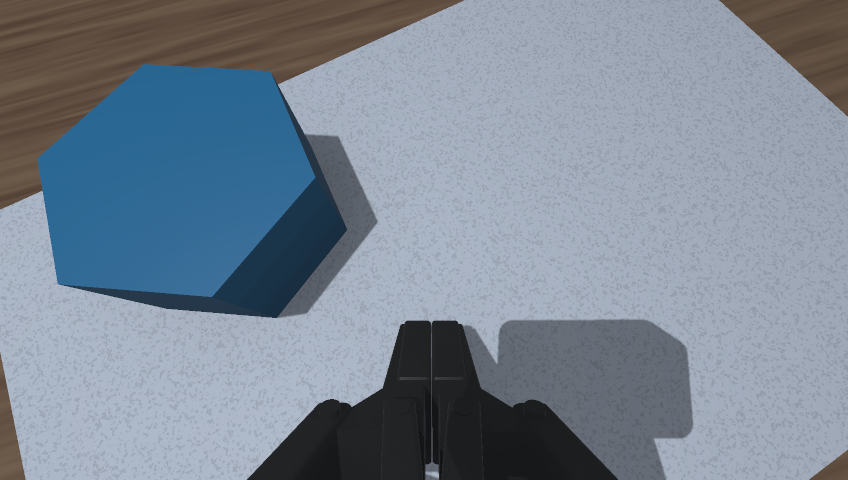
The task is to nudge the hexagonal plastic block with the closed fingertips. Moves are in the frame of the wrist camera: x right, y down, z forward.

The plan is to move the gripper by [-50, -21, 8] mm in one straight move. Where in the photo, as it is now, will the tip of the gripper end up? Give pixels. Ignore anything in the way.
[288, 288]

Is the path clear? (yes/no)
no
